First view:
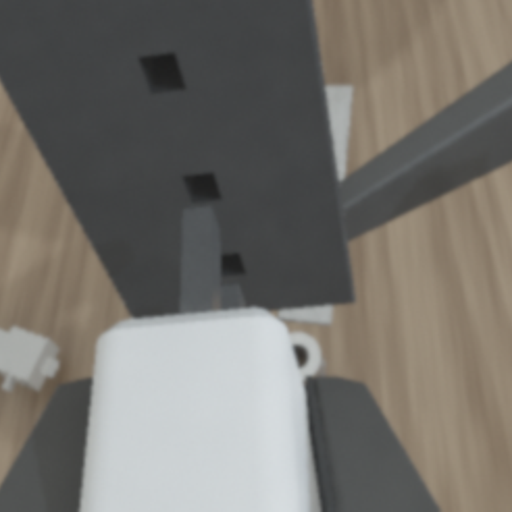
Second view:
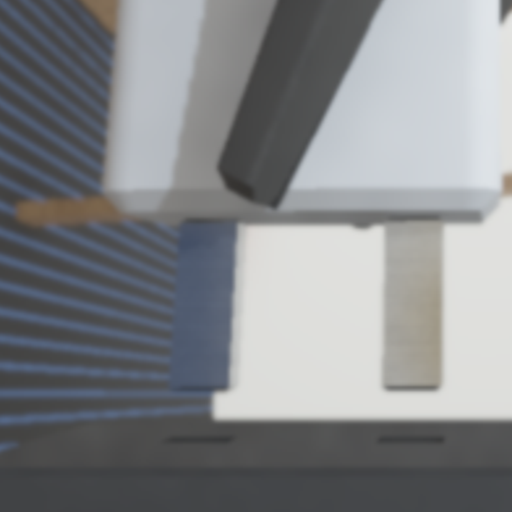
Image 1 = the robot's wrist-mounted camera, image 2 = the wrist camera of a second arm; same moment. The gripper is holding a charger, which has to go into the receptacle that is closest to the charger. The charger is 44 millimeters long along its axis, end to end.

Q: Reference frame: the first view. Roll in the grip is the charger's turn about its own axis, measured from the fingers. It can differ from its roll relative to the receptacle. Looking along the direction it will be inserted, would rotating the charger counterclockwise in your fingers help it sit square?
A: No
